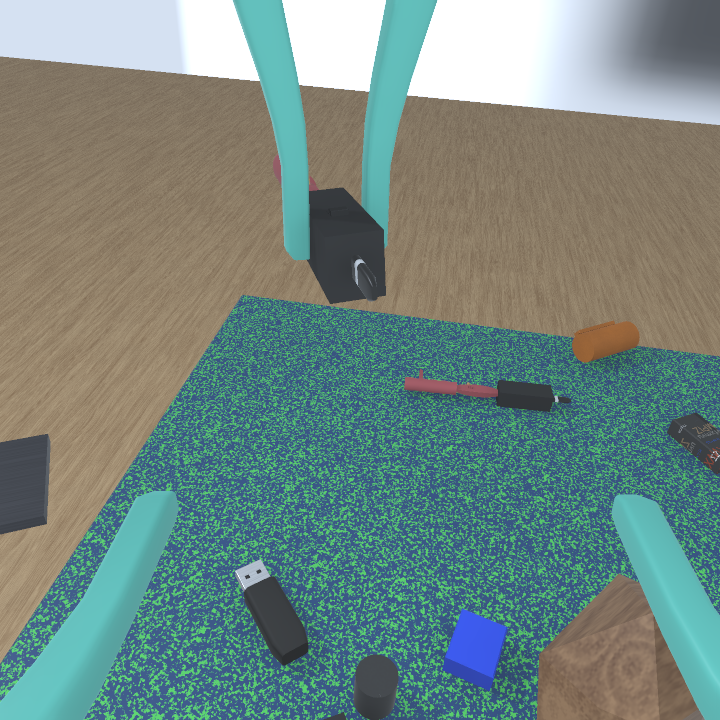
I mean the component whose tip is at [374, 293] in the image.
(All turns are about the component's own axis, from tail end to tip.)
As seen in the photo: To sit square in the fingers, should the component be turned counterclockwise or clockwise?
clockwise

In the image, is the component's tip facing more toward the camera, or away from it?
toward
